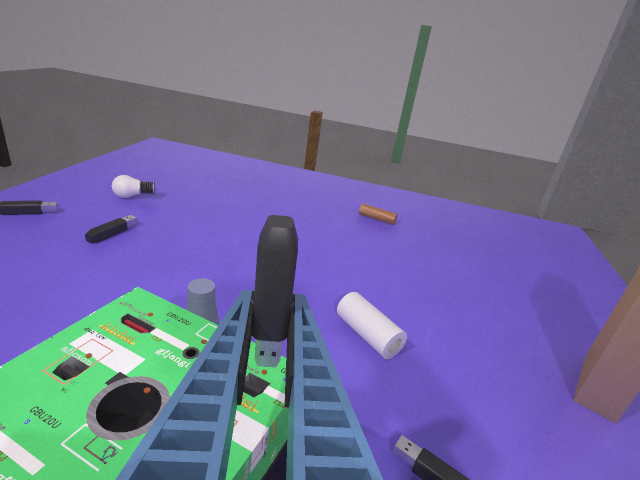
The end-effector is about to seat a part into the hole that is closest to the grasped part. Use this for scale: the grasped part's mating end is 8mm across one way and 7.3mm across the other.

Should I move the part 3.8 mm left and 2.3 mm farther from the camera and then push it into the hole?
Not yet. Twist the part 29° clockwise, as seen from its tail end. Then make that move, and guide it straight in.
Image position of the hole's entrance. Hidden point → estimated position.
(253, 385)
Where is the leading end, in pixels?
(267, 358)
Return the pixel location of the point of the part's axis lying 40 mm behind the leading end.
(277, 247)
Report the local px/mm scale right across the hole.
3.0
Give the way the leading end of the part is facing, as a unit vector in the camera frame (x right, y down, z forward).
[-0.13, 0.87, 0.47]
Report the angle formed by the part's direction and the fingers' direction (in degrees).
90°
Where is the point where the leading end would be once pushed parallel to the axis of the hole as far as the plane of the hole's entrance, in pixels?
(264, 391)
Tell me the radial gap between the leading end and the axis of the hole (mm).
4.5 mm
